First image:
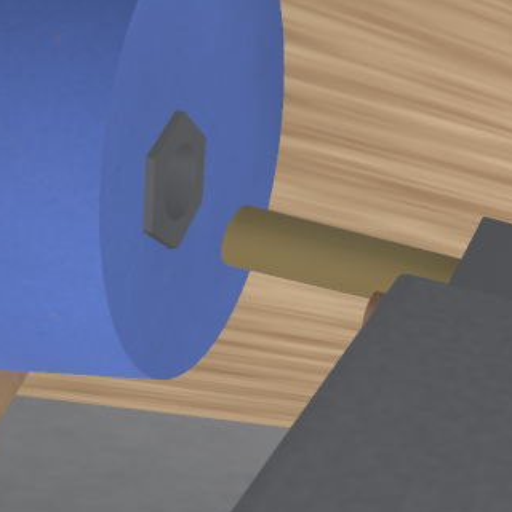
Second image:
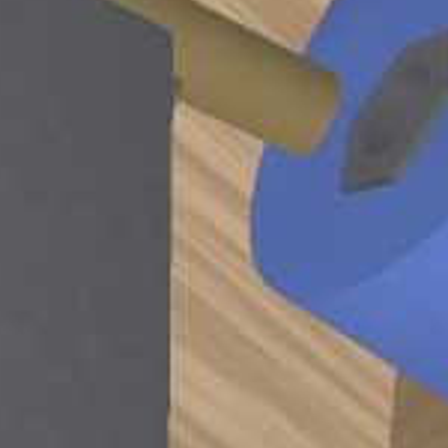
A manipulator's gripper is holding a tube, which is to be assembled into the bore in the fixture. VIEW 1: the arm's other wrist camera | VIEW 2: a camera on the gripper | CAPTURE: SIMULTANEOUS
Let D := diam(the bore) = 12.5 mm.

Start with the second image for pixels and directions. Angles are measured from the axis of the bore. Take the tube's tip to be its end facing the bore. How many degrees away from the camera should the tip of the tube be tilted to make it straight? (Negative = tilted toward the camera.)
-9°
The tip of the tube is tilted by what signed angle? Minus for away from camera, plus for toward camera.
-9°
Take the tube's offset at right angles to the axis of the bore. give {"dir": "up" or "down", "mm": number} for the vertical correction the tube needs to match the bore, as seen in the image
{"dir": "up", "mm": 5.6}
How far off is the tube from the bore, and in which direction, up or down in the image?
5.6 mm down
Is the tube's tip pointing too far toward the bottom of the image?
No
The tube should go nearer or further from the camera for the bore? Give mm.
Further, 7.9 mm.
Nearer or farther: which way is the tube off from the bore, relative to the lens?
Nearer
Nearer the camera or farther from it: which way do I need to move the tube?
Farther from it.
